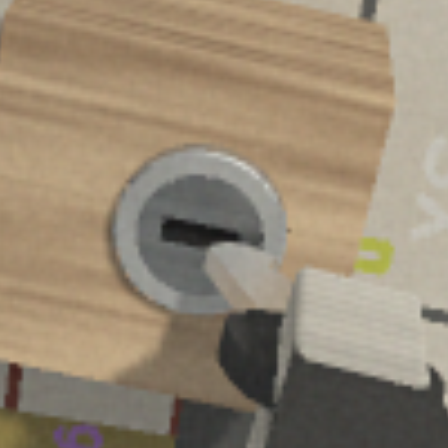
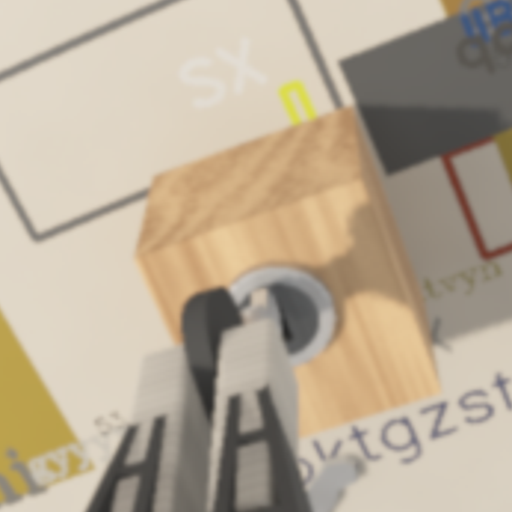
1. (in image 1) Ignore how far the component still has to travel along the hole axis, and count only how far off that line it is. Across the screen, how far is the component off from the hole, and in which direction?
4.4 mm to the right
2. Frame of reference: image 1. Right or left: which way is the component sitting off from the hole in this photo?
right
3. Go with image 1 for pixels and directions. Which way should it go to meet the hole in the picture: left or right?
Left
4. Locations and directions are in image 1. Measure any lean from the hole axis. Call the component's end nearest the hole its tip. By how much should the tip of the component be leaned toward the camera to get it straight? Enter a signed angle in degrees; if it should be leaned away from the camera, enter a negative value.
3.9°
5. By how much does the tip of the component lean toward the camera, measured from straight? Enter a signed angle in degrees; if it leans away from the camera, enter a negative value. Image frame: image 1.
-3.9°
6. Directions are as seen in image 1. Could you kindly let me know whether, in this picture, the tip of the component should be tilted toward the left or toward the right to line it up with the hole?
The tip should be tilted toward the right.
